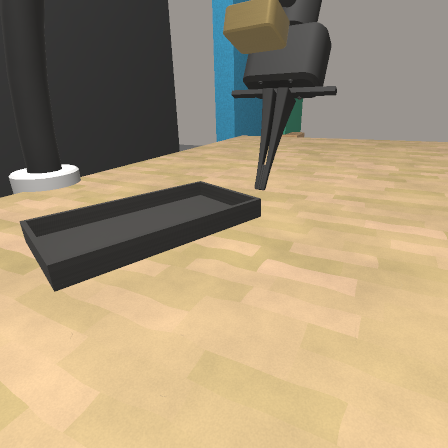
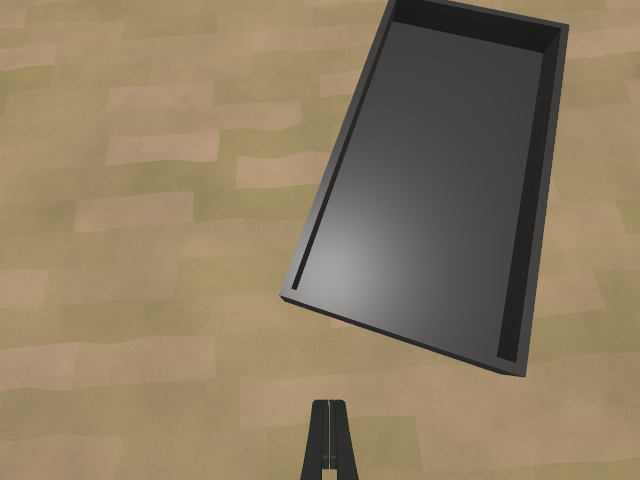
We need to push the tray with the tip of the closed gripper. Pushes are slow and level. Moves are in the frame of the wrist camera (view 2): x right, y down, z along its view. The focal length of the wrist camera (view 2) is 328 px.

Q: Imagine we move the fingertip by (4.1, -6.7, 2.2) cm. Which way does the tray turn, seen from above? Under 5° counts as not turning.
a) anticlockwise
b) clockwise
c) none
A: c
